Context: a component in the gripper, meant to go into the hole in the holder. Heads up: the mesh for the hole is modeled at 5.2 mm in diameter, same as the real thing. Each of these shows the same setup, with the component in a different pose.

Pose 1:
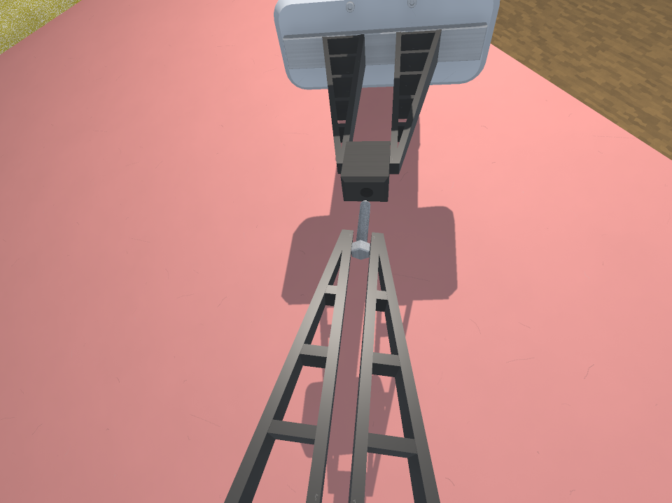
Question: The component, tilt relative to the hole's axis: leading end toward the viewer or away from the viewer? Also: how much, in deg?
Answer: 0°
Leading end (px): (365, 204)
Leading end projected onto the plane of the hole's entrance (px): (366, 192)
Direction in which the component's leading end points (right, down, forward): [0.12, -0.81, 0.57]

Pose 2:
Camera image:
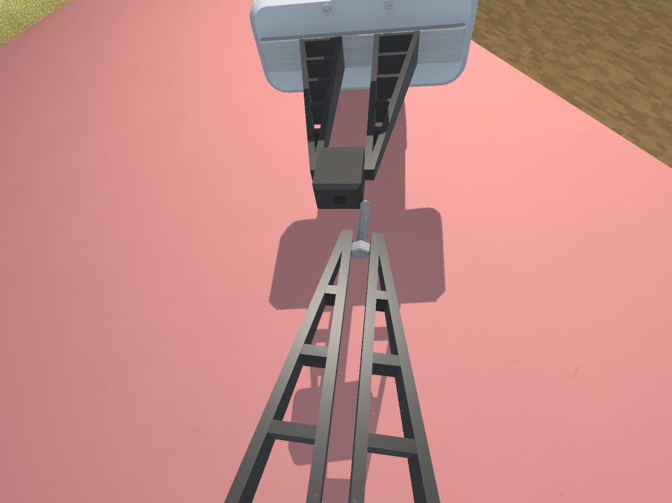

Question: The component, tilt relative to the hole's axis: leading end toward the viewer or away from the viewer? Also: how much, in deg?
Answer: 0°
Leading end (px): (365, 204)
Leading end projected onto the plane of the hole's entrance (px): (365, 203)
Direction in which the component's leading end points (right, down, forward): [0.12, -0.81, 0.57]

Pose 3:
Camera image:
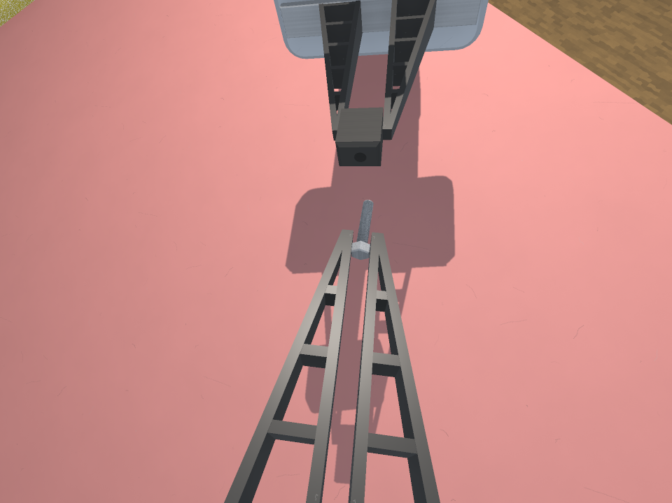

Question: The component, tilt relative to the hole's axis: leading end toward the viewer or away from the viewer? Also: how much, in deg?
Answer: Away, 1°
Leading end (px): (368, 203)
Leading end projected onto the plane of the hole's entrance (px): (372, 158)
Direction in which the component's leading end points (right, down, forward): [0.17, -0.83, 0.52]

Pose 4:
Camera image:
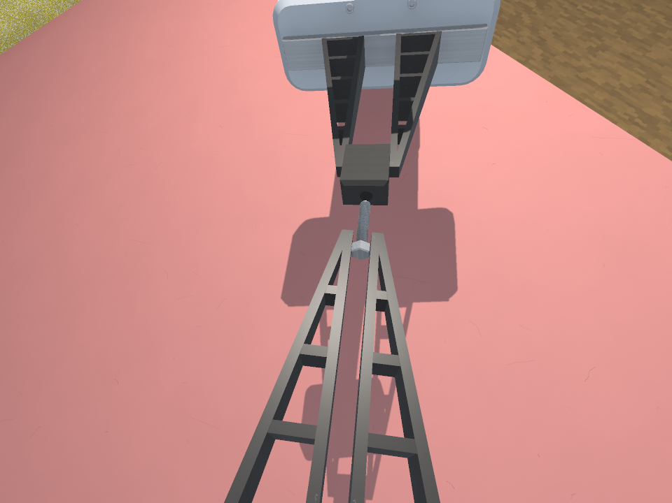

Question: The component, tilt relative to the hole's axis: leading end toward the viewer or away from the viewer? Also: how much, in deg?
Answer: 0°
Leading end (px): (365, 204)
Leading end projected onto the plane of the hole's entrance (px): (366, 196)
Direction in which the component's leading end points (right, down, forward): [0.12, -0.81, 0.57]

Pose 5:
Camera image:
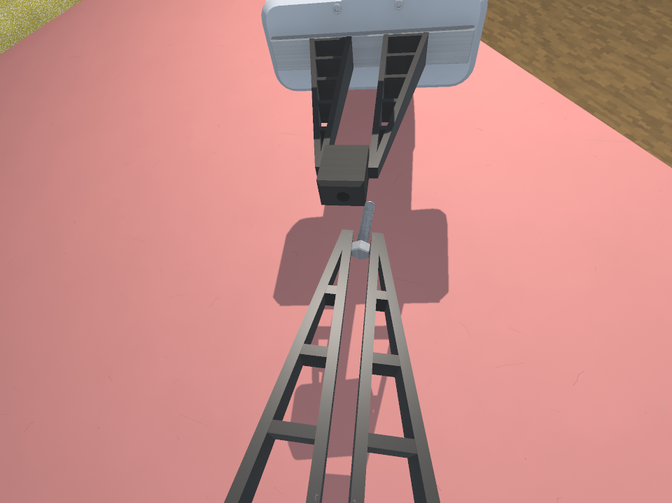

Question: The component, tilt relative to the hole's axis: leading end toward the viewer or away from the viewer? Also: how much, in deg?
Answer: 0°
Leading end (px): (369, 204)
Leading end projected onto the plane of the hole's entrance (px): (370, 199)
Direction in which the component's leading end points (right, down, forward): [0.20, -0.80, 0.56]

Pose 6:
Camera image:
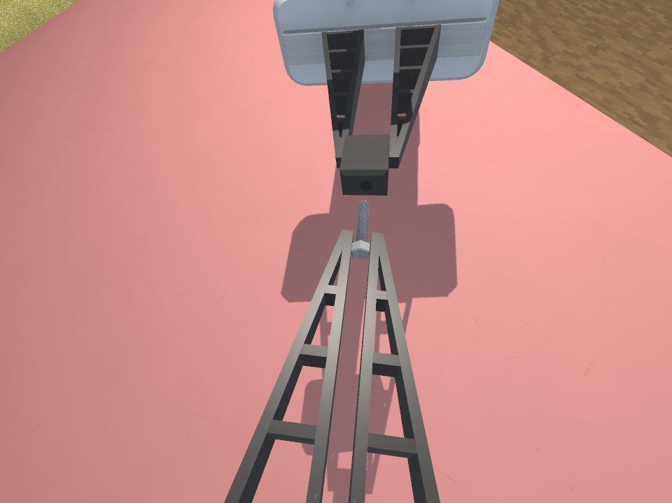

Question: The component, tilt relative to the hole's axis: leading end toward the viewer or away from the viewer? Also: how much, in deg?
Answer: 0°
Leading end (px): (364, 203)
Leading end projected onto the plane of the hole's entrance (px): (365, 189)
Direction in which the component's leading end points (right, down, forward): [0.10, -0.82, 0.57]
